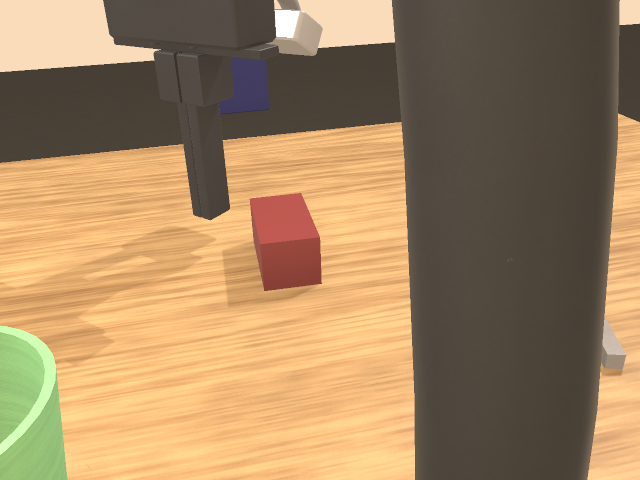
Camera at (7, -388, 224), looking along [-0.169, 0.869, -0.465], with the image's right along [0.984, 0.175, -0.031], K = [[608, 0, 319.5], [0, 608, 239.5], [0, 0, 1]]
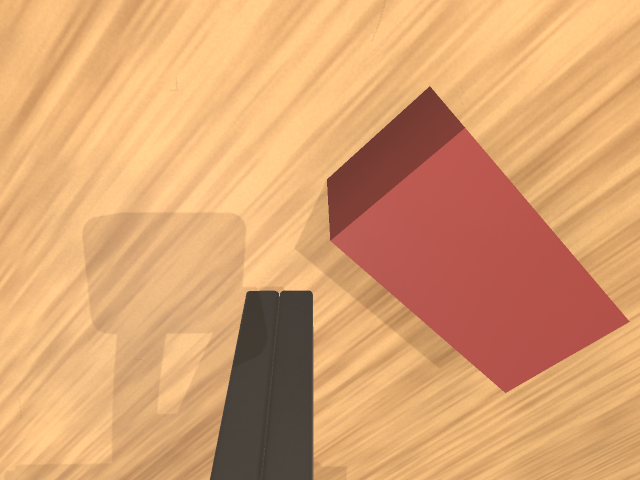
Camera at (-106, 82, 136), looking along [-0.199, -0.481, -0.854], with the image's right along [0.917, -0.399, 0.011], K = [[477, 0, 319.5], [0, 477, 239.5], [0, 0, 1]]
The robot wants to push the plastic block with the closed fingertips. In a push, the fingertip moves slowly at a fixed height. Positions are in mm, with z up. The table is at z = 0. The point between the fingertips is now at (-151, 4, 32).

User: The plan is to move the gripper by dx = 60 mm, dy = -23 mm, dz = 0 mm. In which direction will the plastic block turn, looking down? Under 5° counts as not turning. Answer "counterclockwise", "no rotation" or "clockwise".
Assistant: counterclockwise
